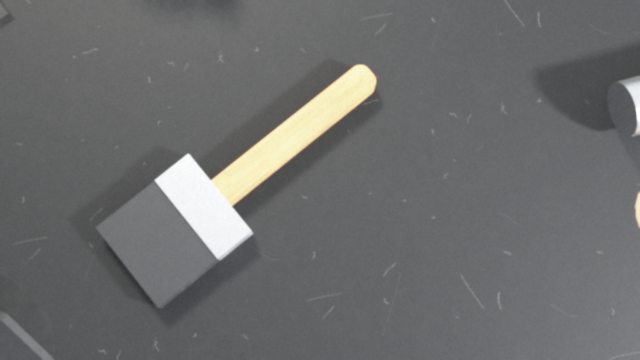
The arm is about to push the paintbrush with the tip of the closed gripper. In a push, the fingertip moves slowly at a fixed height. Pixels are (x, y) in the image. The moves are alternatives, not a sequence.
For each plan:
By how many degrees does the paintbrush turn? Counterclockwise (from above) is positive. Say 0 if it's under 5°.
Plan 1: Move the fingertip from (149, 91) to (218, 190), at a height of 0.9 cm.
0
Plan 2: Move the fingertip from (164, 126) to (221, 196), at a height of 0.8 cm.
0
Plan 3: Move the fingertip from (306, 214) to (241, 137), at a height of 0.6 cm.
23
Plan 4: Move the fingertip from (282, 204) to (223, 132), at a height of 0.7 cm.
29
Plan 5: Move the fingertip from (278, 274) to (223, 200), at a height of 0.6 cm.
0
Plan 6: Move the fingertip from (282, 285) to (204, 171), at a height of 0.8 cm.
0
